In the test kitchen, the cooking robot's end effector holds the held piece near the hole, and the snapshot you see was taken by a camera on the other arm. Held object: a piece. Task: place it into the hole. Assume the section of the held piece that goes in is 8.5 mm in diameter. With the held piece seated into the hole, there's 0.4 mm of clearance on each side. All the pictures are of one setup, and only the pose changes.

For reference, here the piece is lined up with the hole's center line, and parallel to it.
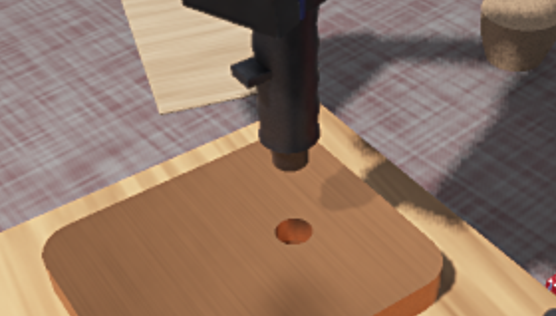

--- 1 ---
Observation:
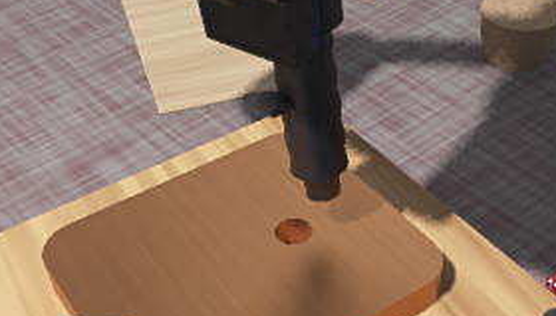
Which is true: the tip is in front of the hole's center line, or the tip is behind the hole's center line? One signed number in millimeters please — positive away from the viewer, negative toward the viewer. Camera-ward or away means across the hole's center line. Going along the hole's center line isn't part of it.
1
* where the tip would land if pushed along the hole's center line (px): (323, 229)
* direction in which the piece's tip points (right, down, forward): [0.15, 0.78, 0.61]

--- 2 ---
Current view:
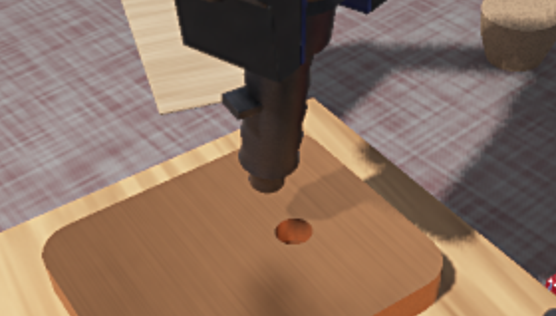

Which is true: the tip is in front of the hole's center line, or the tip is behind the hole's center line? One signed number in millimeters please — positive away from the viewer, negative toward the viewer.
0
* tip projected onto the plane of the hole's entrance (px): (270, 232)
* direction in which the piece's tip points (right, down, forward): [-0.10, 0.62, 0.78]

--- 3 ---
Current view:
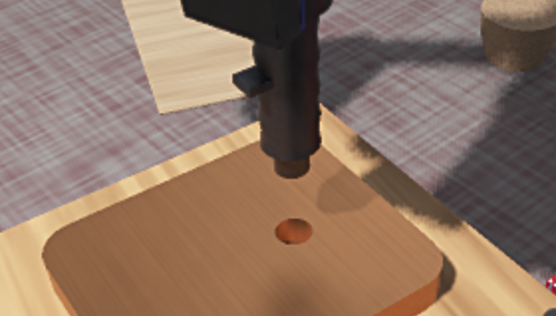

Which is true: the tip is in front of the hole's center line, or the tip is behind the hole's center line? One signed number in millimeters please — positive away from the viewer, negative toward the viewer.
0
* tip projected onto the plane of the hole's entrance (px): (294, 231)
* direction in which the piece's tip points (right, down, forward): [0.03, 0.69, 0.72]
